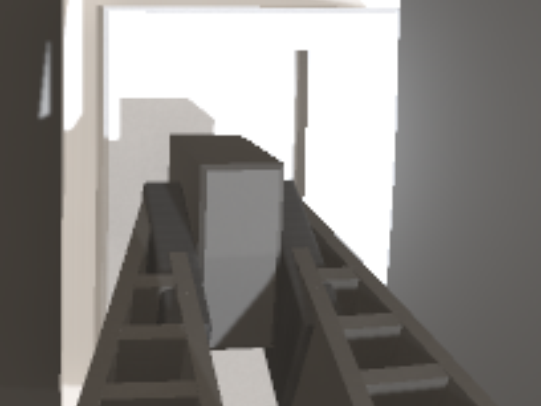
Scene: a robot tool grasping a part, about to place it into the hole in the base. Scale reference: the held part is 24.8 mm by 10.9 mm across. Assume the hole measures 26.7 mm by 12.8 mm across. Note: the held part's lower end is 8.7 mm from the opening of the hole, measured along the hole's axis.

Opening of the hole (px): (269, 131)
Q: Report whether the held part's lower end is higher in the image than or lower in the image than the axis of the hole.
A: Lower
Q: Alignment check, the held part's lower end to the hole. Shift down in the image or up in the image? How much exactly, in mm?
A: Up, 11.3 mm
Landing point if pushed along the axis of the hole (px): (192, 201)
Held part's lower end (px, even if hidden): (202, 212)
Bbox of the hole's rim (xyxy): [229, 49, 308, 212]
